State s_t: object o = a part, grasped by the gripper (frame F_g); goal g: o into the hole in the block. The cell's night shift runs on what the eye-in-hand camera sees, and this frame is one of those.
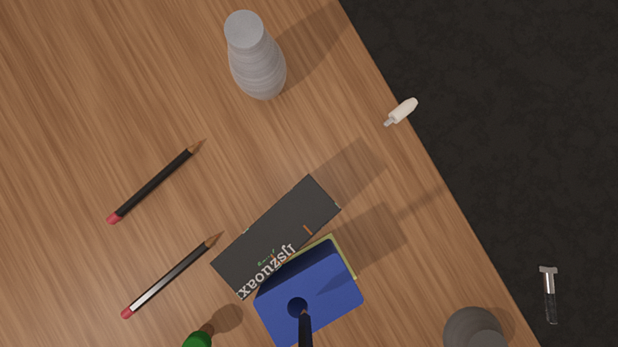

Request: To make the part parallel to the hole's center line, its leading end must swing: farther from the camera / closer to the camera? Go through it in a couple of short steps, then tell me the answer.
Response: Leading end at (303, 309)
30 mm back along its center line: (304, 332)
If it were straight, that would be at (303, 335)
The difference has a component of 2.2 px closer to the camera
At about 1.77 px/mm, that's 2.2 / 1.77 = 1.2 mm
Its rear end leans asin(1.2 / 30) = 2° that way, so its leading end points farther from the camera
Answer: Closer
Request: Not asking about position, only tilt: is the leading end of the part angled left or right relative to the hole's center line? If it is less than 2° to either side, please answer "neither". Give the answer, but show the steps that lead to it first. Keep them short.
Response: Leading end at (303, 309)
30 mm back along its center line: (304, 332)
If it were straight, that would be at (303, 335)
The difference has a component of 0.9 px right
At about 1.73 px/mm, that's 0.9 / 1.73 = 0.5 mm
Its rear end leans asin(0.5 / 30) = 1° that way, so its leading end points left
Answer: neither
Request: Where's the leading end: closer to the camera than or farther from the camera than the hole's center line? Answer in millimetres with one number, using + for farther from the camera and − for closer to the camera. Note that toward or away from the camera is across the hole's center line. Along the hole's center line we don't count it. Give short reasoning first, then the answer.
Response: Leading end at (303, 309), hole at (297, 307)
Gap along the axis ≈ 9.3 mm
Pushed straight in, it lands at (304, 303)
Its miss has a component of 4.7 px closer to the camera
Scale that way ≈ 1.39 px/mm
Offset = 4.7 / 1.39 = 3.4 mm
Answer: -3.4
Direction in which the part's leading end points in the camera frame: [-0.04, 0.08, 1.00]
